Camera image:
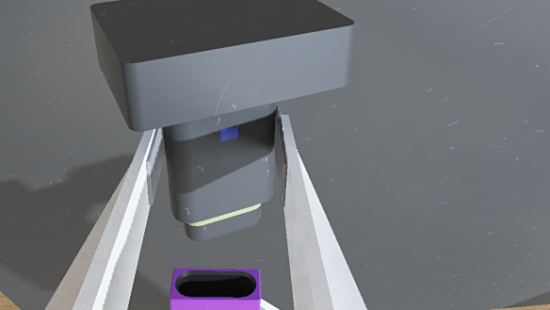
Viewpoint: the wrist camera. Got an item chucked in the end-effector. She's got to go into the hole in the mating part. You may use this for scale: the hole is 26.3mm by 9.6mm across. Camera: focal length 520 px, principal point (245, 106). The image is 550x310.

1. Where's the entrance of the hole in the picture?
(215, 283)
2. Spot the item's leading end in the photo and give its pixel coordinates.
(223, 224)
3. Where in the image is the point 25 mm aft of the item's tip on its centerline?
(221, 161)
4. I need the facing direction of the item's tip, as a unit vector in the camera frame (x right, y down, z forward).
[0.00, 0.87, 0.49]
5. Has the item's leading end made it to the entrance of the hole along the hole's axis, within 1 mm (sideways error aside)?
No
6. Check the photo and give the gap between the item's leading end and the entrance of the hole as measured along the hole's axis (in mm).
26 mm
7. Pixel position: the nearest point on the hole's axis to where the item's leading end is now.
(215, 227)
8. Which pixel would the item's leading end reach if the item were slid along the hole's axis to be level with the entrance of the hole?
(223, 281)
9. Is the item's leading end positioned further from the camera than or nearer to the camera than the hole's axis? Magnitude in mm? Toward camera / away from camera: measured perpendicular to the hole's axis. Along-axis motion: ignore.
Further, 1 mm
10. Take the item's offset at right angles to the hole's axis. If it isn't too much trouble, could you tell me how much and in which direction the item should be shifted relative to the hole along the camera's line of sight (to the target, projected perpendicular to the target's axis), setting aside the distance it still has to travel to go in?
1 mm toward the camera
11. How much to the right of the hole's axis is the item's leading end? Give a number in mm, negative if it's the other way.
3
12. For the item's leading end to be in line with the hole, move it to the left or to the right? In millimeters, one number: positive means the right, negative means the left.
-3
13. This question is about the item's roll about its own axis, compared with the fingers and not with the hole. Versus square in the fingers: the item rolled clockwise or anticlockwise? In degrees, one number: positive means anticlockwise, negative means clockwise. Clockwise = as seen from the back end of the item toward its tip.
24
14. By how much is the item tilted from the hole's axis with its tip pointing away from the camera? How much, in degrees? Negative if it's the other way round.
-1
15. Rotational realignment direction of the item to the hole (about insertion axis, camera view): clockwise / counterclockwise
clockwise
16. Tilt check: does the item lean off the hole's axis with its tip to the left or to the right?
Right
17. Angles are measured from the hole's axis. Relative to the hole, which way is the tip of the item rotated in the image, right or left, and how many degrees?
Right, 2 degrees
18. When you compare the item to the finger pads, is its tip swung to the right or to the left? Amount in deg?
Right, 2 deg
